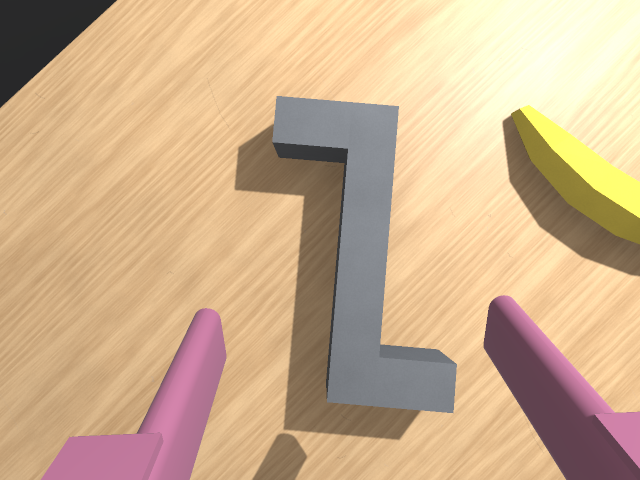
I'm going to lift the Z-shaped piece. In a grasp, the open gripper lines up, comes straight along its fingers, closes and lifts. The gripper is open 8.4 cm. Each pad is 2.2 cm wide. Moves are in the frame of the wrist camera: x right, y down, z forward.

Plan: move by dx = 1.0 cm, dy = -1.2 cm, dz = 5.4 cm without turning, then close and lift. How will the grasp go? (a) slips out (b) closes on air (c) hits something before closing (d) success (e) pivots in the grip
b

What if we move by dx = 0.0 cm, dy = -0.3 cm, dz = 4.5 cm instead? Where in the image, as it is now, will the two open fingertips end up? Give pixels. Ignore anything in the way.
(248, 305) and (442, 297)

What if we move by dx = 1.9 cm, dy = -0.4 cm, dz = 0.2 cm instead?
(284, 323) and (542, 311)

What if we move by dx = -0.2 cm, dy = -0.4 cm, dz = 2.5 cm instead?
(233, 311) and (453, 302)

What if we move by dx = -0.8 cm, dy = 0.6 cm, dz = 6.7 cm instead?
(240, 316) and (412, 308)
